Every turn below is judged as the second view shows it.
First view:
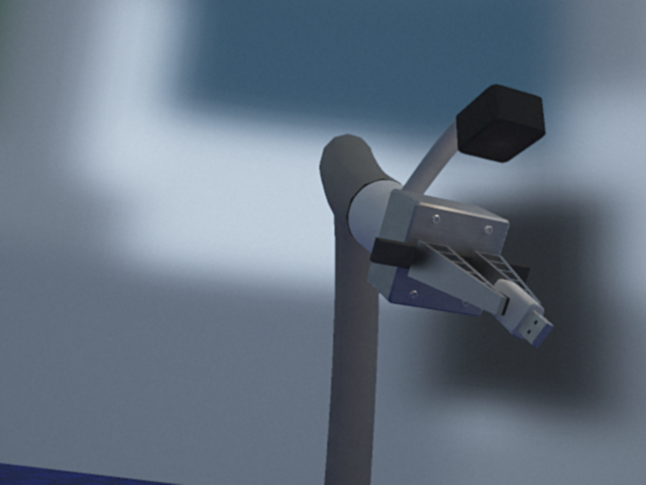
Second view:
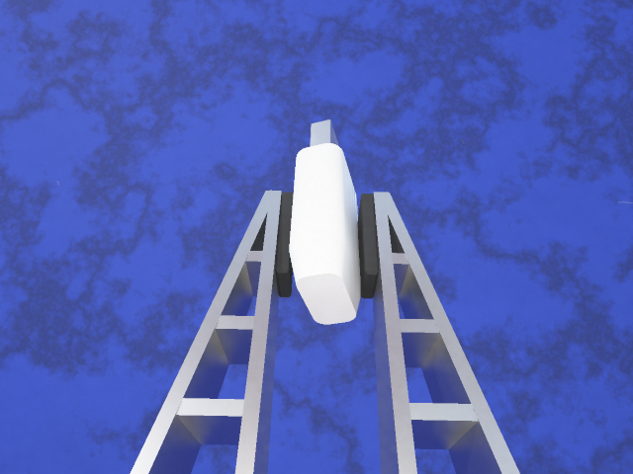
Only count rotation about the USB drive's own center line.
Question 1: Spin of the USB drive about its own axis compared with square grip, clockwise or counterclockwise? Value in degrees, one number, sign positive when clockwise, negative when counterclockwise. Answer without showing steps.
-16
